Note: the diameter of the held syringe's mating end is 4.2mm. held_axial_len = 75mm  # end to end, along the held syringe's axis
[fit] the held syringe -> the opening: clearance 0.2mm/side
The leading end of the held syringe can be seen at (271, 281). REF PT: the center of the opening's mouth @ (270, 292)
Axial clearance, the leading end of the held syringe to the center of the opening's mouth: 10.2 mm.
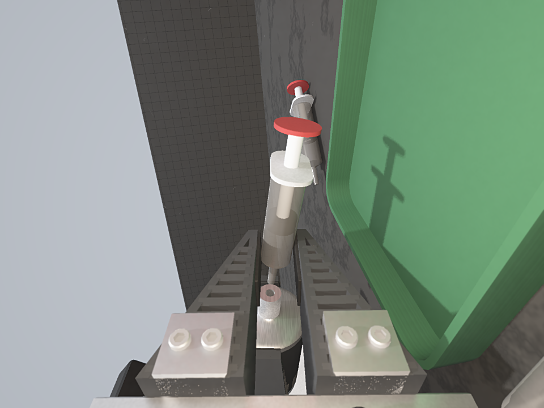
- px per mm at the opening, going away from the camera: 1.6
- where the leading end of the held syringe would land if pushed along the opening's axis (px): (270, 296)
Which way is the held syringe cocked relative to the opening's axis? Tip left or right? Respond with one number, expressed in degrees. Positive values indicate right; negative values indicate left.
-4.4
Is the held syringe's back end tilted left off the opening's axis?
no
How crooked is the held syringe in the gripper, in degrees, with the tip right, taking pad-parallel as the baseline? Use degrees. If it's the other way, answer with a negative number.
-8.5
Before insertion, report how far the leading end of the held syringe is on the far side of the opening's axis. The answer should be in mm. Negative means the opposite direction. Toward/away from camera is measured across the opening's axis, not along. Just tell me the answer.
-2.3
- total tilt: 4.5°
